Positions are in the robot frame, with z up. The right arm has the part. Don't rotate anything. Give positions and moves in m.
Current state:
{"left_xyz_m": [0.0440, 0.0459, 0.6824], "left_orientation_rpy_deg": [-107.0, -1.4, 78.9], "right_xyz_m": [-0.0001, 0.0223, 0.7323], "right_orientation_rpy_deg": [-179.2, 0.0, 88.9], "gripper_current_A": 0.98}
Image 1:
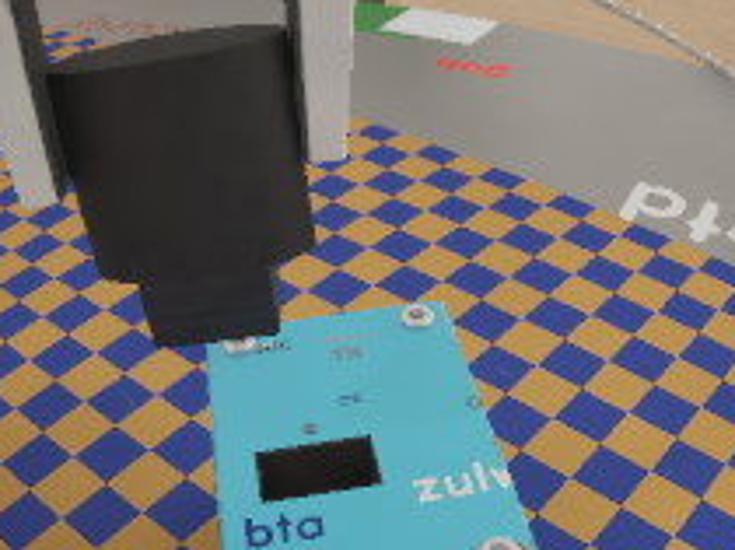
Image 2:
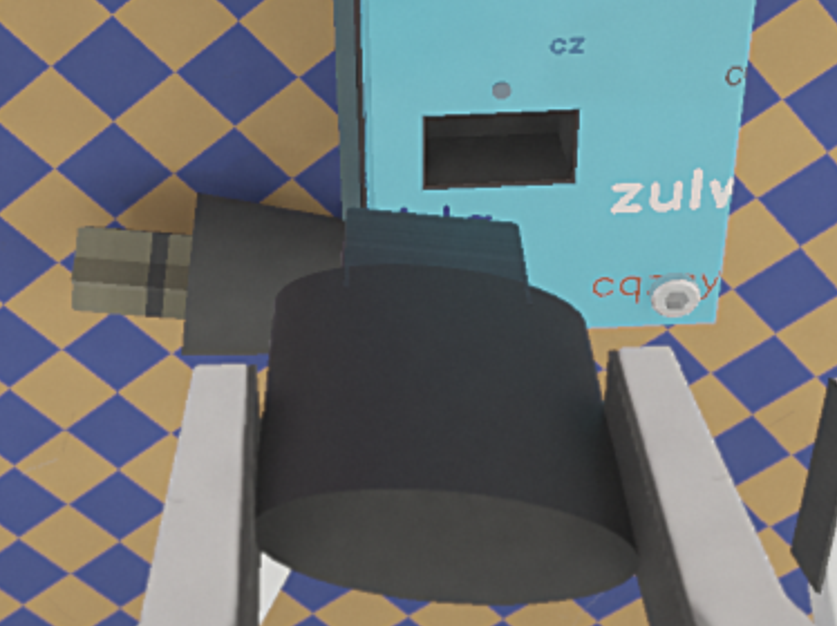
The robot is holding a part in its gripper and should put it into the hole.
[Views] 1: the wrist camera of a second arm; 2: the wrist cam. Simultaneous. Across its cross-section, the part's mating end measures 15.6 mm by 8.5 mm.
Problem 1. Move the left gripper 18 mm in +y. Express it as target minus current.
[0.0000, 0.0180, 0.0000]
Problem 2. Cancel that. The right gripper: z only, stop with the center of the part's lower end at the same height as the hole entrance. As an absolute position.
[-0.0001, 0.0223, 0.7089]
